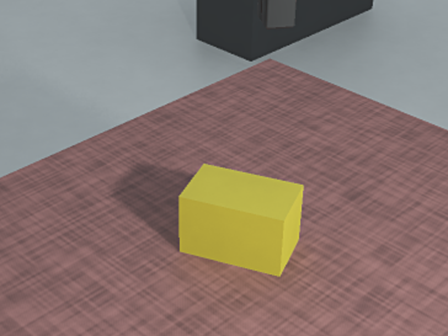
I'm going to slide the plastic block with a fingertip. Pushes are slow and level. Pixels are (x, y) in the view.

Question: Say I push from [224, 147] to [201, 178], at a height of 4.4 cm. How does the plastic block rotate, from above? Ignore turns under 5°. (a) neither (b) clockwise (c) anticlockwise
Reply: c

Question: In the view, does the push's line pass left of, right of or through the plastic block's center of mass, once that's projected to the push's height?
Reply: Left of it

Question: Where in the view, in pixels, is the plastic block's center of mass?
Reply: [240, 218]
